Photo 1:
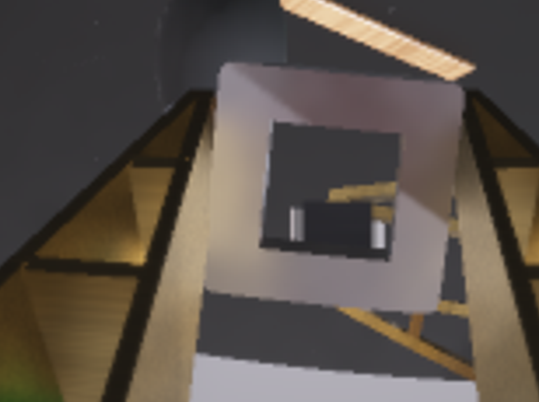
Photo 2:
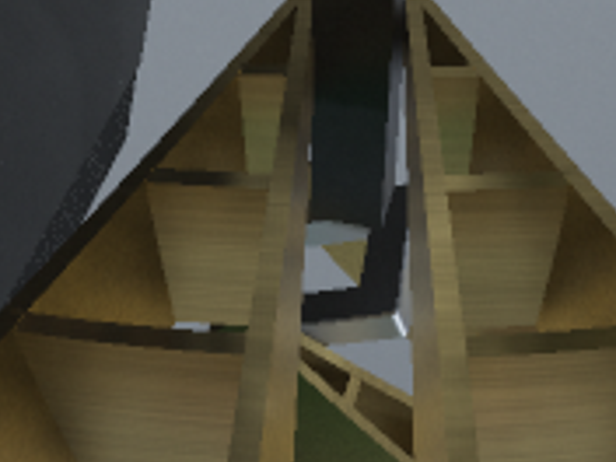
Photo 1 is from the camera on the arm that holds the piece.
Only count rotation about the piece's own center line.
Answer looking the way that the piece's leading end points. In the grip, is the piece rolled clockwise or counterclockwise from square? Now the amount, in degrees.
Clockwise, 6°
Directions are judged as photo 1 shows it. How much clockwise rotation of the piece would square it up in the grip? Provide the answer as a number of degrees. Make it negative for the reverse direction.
-6
